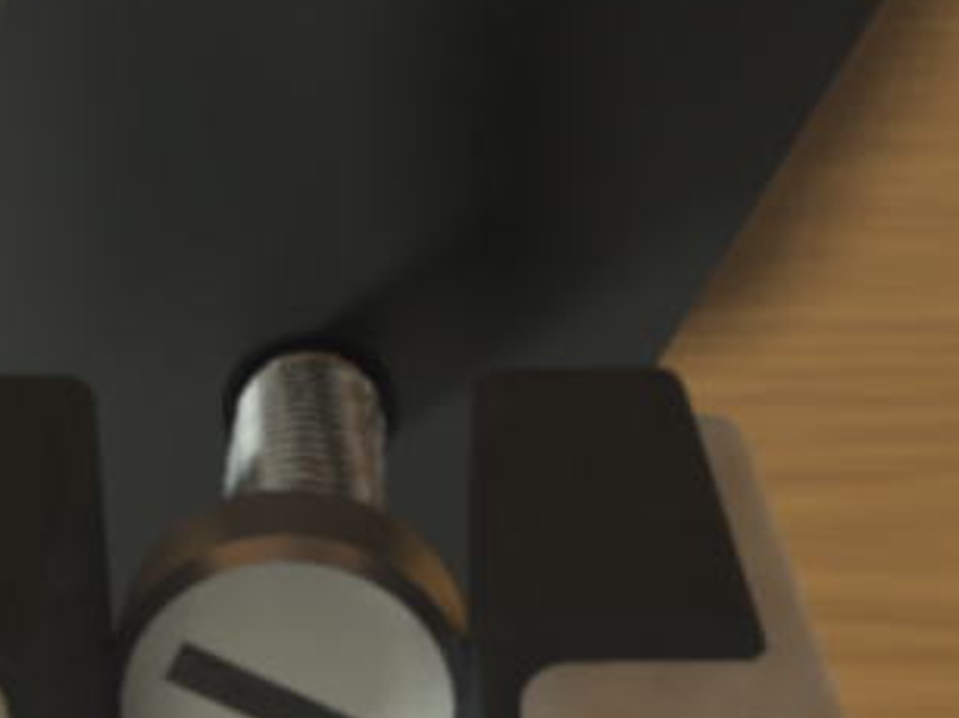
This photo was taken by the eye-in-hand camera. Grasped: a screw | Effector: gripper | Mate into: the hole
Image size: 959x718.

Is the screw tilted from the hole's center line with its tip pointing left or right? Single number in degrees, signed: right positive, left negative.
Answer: 1
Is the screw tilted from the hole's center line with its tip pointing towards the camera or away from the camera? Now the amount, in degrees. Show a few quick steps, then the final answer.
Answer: If it were straight, the screw would be seen about 26° from end-on
It's seen about 22° from end-on
Its rear end leans 26 - 22 = 4° towards the camera, so its tip points away from the camera
=> 4° away
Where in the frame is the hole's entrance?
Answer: [310, 411]
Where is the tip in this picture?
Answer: [310, 416]
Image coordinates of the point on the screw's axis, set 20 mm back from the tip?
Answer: [297, 582]
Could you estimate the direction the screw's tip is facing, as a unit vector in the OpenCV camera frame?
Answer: [0.02, -0.34, 0.94]
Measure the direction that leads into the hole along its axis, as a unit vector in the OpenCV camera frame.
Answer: [0.01, -0.41, 0.91]
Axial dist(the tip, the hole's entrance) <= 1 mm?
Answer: yes
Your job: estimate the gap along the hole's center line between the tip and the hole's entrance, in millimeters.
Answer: 0.4
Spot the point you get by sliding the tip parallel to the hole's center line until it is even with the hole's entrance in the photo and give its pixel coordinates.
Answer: [310, 413]
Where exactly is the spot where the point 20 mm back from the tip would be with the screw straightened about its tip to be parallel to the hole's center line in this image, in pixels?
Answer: [300, 607]
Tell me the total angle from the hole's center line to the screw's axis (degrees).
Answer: 4
